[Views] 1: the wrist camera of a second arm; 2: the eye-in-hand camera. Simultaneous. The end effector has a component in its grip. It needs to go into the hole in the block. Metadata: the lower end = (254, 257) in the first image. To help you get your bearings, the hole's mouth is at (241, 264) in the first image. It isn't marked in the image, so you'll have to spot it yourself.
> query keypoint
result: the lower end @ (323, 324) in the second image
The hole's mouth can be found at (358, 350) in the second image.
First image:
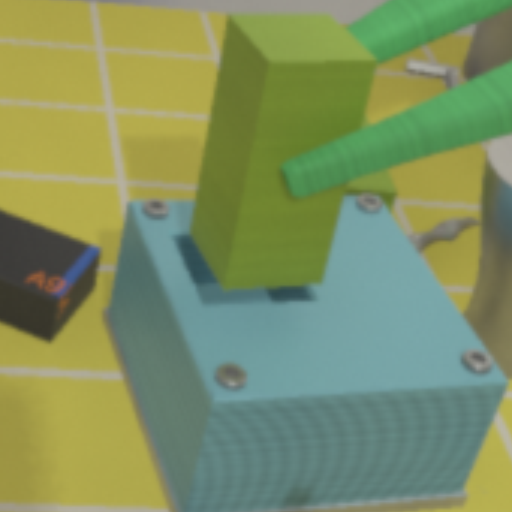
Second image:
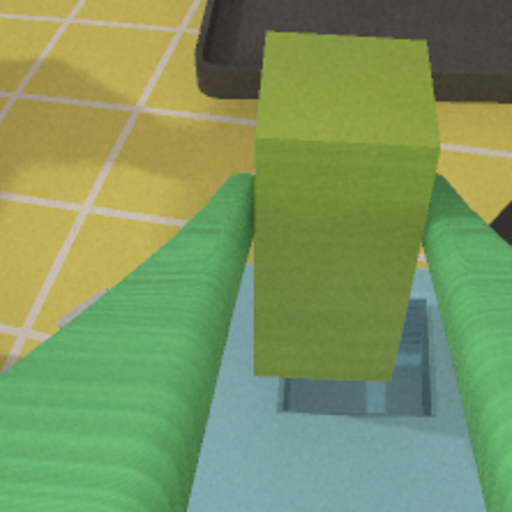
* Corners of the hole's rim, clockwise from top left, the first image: (172, 232), (275, 229), (313, 298), (204, 302)
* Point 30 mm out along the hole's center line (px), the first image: (268, 155)
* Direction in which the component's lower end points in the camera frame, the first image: [-0.11, 0.85, 0.51]
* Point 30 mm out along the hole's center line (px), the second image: (362, 241)
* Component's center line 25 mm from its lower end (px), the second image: (333, 229)
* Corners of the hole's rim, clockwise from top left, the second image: (291, 292), (426, 295), (432, 412), (282, 409)
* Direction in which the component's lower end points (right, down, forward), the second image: [-0.07, 0.71, 0.70]
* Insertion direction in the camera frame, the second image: [-0.01, 0.72, 0.70]
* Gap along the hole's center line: 6.9 mm
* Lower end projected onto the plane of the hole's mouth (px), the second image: (323, 346)
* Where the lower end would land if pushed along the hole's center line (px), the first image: (248, 281)
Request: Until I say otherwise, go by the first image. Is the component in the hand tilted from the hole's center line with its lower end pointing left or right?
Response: Right
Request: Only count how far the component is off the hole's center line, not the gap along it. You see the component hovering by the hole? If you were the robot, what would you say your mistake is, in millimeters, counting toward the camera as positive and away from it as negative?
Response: +5.9 mm
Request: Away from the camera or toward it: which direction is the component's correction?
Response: Away from the camera.
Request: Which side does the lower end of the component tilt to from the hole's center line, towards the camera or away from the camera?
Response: Towards
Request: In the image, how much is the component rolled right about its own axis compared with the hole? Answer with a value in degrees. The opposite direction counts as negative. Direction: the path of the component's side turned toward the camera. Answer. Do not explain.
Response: +2
